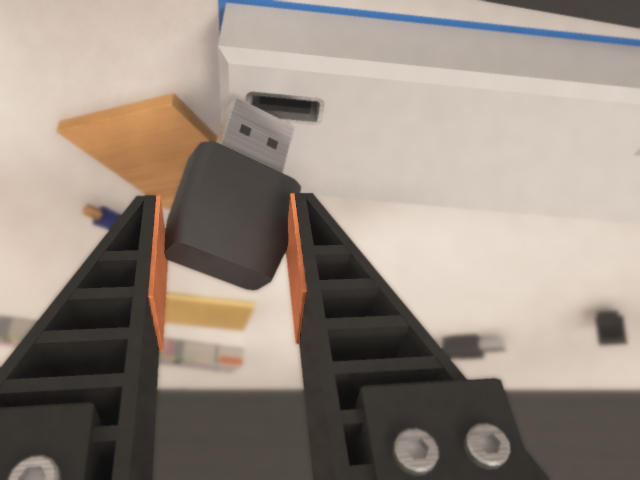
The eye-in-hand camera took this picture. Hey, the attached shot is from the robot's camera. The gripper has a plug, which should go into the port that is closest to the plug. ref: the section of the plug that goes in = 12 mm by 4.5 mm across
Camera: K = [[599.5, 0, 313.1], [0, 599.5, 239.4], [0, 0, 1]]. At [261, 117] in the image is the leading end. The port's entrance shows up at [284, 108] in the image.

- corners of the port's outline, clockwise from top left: [250, 94], [320, 101], [317, 122], [249, 115]
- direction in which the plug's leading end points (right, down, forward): [0.19, -0.88, 0.44]
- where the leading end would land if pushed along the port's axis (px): [262, 106]

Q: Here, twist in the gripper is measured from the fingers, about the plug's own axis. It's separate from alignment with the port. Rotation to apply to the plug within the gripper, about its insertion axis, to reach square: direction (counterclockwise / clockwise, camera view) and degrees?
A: counterclockwise, 23°

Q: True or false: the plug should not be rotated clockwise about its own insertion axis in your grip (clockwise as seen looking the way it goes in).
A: True

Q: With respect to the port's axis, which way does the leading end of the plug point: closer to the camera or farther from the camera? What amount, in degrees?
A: closer, 8°

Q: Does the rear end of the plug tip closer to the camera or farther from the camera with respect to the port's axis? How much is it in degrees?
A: farther, 8°

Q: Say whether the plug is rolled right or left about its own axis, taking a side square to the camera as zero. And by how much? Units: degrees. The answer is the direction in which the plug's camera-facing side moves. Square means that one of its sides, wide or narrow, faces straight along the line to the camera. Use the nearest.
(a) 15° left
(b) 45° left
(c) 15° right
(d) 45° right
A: c

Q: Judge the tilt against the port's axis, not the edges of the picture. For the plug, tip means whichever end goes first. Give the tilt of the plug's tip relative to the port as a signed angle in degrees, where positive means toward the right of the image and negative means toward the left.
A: +8°

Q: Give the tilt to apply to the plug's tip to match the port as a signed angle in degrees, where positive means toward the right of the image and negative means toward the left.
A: -8°

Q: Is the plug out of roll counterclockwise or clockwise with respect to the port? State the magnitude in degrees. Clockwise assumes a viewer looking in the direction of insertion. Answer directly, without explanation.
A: clockwise, 25°

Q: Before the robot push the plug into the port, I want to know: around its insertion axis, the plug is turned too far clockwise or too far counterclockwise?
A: Too far clockwise
